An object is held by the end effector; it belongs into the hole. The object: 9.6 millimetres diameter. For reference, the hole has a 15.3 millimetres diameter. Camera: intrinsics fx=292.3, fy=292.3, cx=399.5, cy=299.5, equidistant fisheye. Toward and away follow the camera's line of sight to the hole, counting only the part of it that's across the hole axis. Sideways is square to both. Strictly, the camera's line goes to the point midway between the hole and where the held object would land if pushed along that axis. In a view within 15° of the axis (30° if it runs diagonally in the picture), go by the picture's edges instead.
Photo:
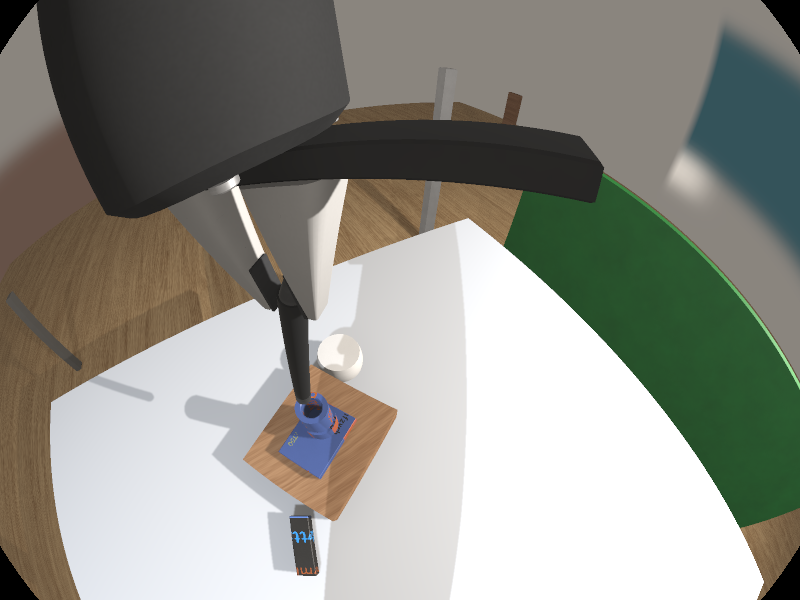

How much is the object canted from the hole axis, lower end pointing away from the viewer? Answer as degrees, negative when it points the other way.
10
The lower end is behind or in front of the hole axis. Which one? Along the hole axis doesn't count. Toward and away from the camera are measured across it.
in front
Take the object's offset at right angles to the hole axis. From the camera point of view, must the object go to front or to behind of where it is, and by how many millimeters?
To behind, 3.6 mm
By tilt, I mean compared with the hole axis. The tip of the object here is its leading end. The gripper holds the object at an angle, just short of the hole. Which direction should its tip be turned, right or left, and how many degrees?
Right, 7 degrees
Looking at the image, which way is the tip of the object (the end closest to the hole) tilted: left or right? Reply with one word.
left
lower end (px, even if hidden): [303, 397]
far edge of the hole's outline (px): [305, 399]
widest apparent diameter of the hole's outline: 21 px
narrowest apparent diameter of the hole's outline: 20 px
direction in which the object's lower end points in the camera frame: [-0.26, 0.57, 0.78]
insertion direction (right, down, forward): [-0.06, 0.64, 0.77]
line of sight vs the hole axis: 22°
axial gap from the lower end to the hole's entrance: 28.6 mm
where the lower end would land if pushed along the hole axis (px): [312, 412]
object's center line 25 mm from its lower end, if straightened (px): [293, 381]
